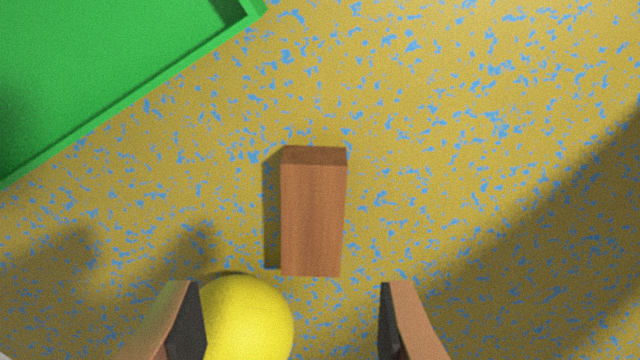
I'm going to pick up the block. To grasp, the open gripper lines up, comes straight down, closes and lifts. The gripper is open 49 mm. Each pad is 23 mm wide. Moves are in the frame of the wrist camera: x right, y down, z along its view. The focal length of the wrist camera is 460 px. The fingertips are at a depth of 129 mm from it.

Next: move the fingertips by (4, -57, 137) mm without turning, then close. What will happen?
It's held firmly, and lifts cleanly.

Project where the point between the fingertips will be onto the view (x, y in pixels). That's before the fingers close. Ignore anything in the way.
(312, 145)
